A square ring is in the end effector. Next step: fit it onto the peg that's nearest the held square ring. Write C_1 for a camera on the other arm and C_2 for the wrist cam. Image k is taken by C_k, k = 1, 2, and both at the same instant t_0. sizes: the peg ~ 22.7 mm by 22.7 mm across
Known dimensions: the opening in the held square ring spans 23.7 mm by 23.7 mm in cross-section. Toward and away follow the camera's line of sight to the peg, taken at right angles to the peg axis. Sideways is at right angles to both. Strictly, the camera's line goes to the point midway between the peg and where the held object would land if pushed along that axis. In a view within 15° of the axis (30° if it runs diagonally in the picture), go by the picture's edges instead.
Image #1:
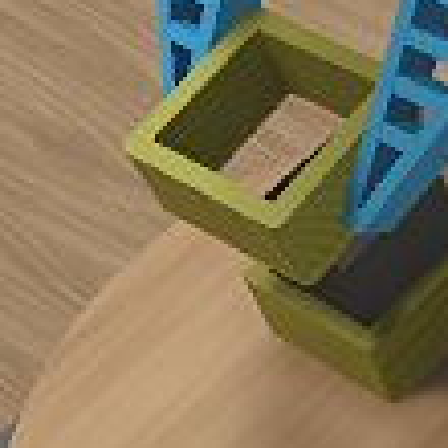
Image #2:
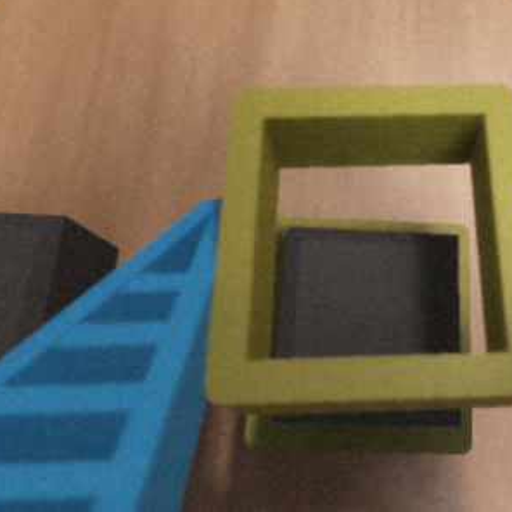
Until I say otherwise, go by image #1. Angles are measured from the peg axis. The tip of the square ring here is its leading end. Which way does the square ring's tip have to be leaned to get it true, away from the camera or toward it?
Toward

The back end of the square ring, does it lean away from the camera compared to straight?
No

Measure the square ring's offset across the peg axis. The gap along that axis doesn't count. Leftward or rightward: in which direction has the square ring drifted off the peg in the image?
Leftward

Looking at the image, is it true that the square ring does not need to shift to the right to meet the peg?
No

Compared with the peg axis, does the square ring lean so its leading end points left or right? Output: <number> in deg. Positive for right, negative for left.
3

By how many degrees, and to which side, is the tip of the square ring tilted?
3° to the right

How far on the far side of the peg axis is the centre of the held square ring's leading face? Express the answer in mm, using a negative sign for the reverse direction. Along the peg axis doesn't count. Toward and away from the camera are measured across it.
-2.9

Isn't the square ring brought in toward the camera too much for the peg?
Yes

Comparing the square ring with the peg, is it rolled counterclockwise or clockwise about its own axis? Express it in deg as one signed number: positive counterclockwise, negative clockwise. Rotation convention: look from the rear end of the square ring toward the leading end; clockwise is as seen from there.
3

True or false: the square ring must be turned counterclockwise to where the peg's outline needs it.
False
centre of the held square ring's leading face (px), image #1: (299, 174)
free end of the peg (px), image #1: (339, 185)
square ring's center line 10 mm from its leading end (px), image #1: (276, 133)
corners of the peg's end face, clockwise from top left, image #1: (257, 201), (339, 128), (421, 170), (340, 246)
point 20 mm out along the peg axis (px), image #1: (300, 91)
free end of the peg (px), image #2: (371, 321)
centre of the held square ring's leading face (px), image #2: (376, 263)
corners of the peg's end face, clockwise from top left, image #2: (301, 239), (446, 246), (446, 409), (288, 404)
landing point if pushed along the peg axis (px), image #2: (372, 271)
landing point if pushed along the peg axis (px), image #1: (314, 209)

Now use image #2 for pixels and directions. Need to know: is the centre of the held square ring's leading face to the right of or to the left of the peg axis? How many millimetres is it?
right, 0.1 mm

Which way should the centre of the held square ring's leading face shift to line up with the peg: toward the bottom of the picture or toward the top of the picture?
down

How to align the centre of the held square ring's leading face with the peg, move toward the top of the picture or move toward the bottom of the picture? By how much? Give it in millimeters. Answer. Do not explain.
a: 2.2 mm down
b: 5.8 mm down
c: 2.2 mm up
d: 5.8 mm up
b
